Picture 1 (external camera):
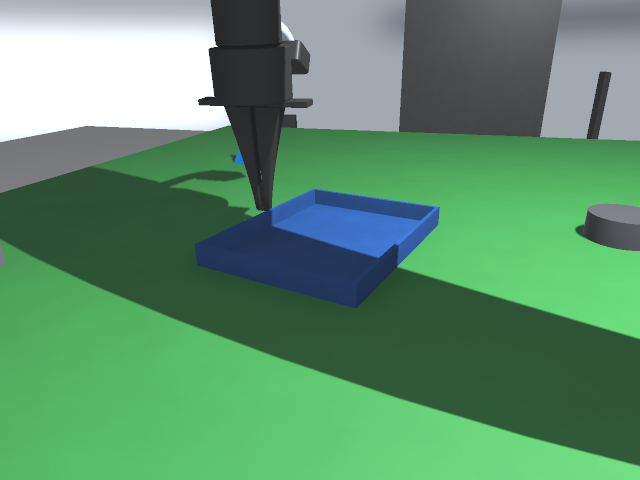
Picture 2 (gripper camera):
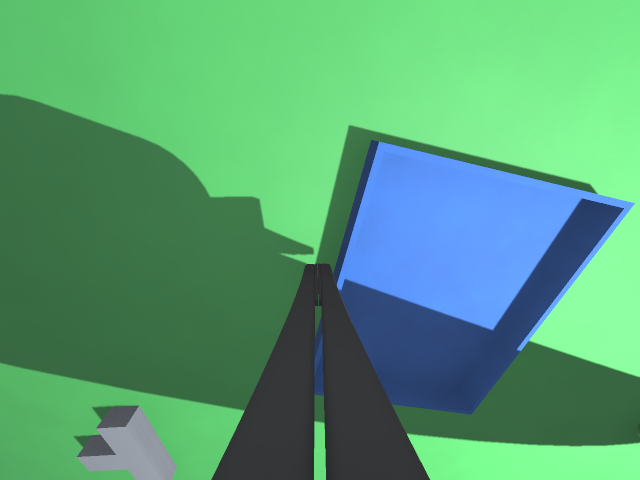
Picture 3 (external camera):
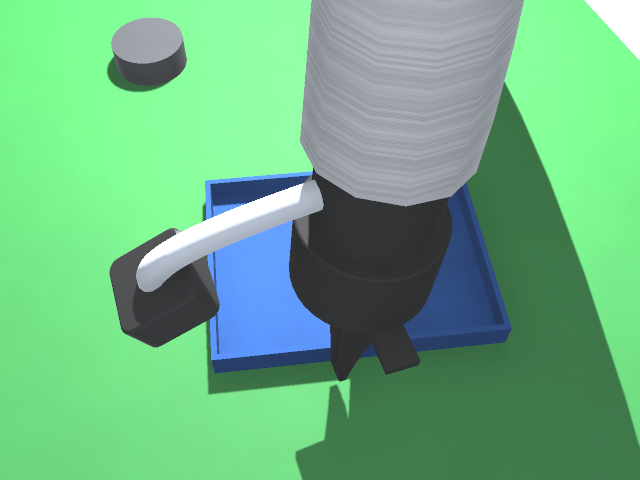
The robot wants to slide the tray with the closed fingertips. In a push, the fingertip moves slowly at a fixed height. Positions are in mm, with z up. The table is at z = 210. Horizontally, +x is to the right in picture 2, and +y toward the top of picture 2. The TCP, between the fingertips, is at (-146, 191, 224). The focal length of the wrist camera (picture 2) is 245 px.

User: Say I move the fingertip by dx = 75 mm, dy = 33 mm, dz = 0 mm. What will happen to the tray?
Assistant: It slides, and turns clockwise by about 25° (seen from above).

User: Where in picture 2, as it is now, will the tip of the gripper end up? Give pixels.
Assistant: (439, 219)

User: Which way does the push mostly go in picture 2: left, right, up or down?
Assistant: right

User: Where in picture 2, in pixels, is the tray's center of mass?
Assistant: (429, 302)

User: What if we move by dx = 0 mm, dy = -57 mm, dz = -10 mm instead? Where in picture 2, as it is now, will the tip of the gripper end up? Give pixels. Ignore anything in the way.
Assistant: (317, 321)

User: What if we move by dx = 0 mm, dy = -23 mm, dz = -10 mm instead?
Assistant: (317, 286)
